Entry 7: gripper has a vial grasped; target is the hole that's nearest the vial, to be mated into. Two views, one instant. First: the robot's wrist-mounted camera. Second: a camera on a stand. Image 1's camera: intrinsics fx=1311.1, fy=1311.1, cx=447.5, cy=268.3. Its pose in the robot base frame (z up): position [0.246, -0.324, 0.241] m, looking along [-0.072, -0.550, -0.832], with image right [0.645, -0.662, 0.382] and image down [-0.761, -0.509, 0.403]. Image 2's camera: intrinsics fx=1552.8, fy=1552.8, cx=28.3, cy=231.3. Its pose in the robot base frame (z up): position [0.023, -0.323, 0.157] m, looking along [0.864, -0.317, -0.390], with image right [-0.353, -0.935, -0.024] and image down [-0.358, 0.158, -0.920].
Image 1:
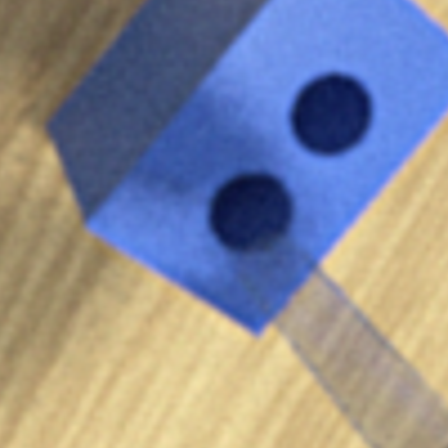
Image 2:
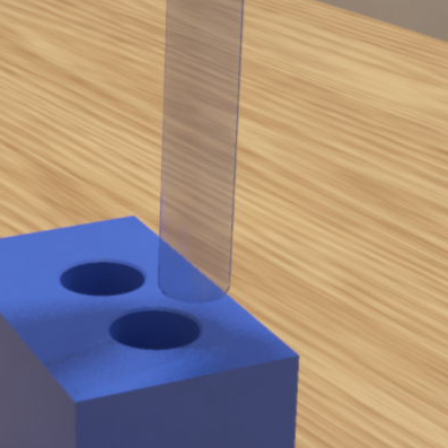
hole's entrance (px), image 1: (251, 213)
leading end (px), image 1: (270, 263)
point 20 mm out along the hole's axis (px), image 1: (286, 262)
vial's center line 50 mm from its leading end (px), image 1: (398, 414)
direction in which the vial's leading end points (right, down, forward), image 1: [-0.44, -0.39, 0.81]
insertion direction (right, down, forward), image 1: [-0.38, -0.40, 0.83]
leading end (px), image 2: (193, 290)
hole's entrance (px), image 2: (154, 327)
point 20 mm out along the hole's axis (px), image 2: (155, 207)
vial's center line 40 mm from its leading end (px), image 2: (204, 29)
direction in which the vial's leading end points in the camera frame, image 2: [0.00, 0.94, 0.34]
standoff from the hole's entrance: 7.0 mm
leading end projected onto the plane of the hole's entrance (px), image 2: (192, 332)
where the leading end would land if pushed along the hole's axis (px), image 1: (258, 246)

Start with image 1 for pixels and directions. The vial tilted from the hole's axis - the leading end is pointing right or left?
left

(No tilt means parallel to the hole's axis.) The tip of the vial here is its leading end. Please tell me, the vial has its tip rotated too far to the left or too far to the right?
Too far to the left.

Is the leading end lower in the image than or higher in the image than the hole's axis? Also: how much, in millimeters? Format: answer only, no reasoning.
lower, 5.9 mm

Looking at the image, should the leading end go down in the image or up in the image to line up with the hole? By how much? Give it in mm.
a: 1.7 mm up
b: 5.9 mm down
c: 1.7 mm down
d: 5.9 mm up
d
